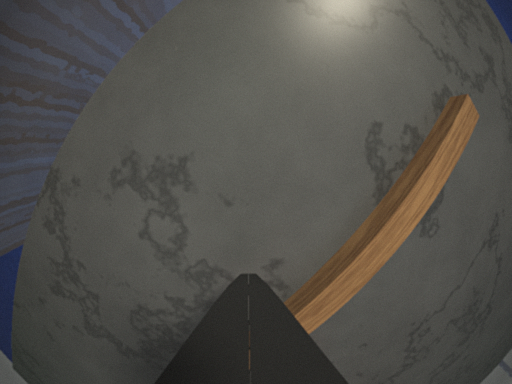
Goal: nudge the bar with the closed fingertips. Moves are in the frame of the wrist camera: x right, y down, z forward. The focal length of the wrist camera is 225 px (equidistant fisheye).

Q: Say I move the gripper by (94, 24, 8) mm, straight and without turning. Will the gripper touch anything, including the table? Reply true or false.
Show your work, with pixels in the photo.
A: Path of the gripper's tip: (248, 277) to (377, 294)
Height above the table: 10 mm to 10 mm
After 33 mm, a finger hits the bar at (314, 298).
Answer: true
